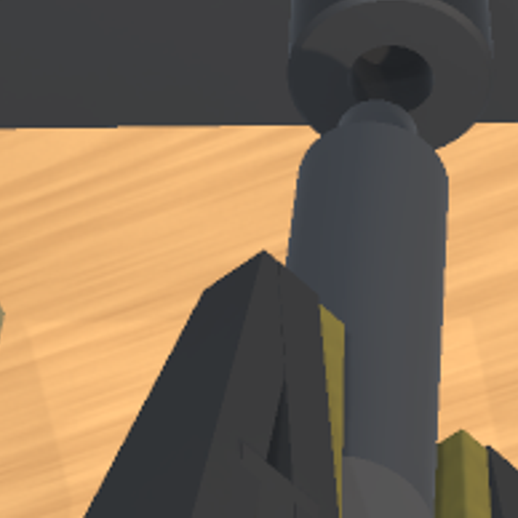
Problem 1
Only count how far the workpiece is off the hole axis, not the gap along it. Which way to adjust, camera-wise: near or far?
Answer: Near.
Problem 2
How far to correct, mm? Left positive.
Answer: -0.8 mm
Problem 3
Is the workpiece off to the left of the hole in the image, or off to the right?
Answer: It's off to the left.
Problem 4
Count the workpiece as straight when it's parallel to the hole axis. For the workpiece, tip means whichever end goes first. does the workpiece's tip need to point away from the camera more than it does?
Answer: no
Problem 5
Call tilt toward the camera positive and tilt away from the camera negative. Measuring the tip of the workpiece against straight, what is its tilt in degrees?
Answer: -2°
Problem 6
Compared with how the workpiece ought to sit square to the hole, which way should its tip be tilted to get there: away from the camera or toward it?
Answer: Toward it
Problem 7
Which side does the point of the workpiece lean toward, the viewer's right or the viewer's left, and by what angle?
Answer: The viewer's right, 4°
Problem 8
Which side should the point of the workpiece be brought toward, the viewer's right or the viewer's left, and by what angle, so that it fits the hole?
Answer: The viewer's left, 4°
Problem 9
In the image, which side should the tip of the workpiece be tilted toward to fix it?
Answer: Left
